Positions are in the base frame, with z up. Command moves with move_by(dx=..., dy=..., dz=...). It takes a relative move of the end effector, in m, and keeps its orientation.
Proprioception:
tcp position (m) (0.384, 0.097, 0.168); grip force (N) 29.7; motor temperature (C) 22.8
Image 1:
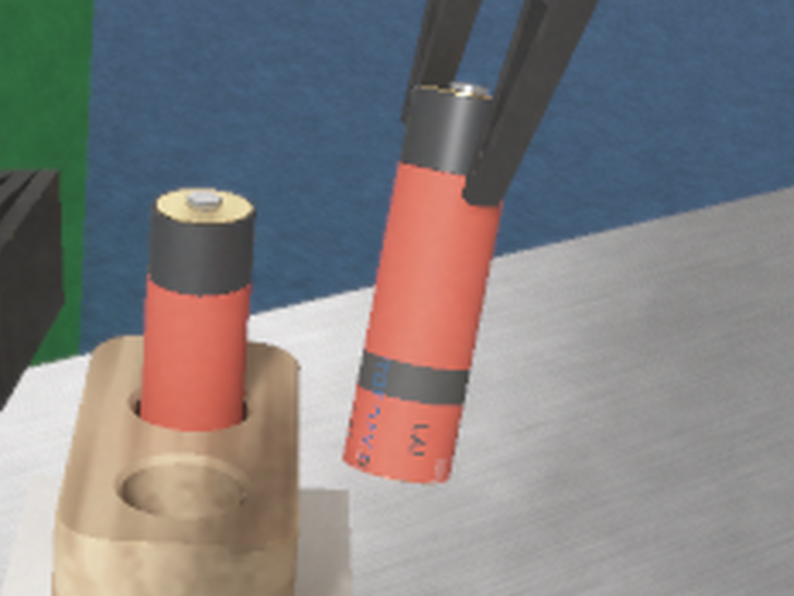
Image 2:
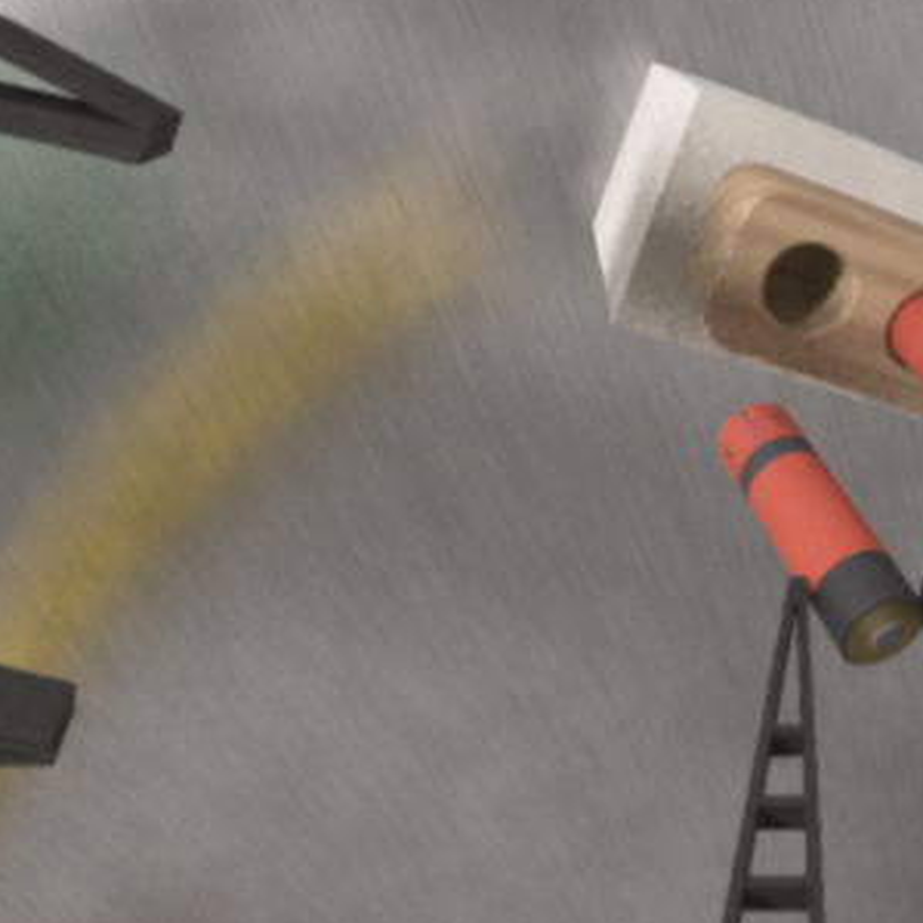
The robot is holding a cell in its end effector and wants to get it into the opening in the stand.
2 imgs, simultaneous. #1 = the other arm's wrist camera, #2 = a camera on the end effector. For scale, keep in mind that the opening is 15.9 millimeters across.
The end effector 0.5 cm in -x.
move_by(dx=-0.005, dy=0.000, dz=0.000)
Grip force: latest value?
29.7 N
